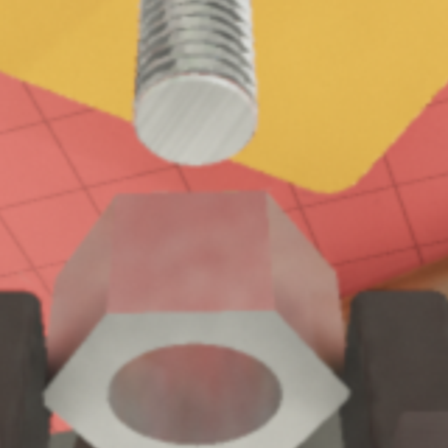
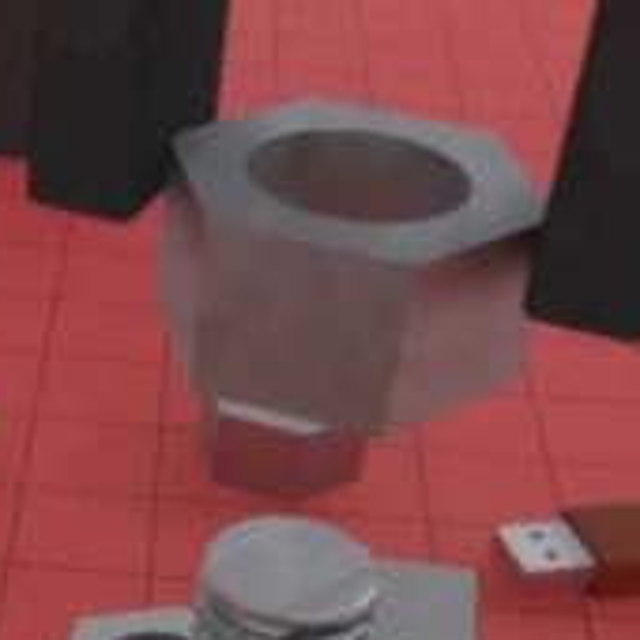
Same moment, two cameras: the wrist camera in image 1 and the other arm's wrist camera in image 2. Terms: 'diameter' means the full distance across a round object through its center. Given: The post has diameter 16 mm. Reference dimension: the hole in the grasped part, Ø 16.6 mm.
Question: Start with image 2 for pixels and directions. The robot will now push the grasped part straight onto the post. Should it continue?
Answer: Yes. It's lined up and straight, so push it straight on.
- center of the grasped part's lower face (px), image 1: (195, 273)
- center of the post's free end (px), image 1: (195, 123)
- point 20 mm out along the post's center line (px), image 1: (195, 262)
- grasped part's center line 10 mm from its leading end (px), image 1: (194, 361)
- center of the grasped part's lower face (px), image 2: (330, 341)
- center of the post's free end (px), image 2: (291, 563)
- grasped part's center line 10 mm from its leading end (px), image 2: (350, 220)
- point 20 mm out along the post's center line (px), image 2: (327, 356)
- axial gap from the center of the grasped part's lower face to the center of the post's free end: 21 mm
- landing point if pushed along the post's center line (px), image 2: (291, 563)
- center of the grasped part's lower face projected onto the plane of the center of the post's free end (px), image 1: (195, 123)
